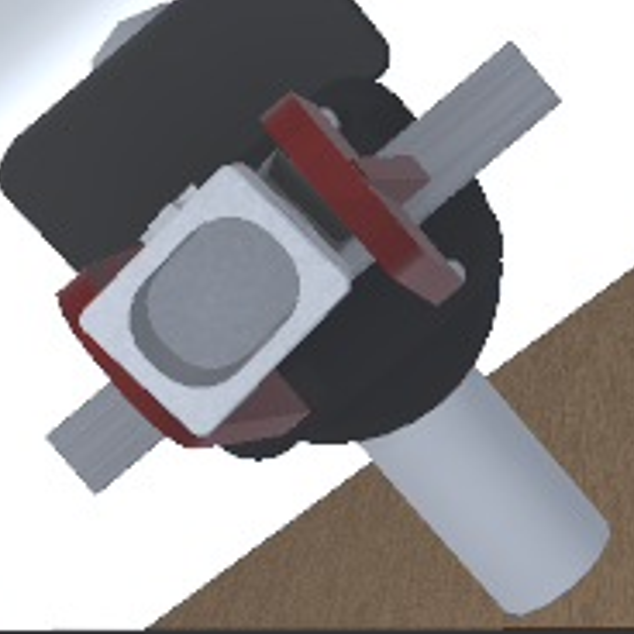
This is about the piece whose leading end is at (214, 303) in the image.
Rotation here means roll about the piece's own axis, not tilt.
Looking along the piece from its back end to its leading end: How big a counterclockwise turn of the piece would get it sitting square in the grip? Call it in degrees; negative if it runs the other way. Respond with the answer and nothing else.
6
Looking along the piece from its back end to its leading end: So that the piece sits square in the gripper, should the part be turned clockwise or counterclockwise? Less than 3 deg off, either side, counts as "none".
counterclockwise
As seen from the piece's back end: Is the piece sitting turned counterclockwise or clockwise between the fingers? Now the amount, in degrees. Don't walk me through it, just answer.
clockwise, 6 deg
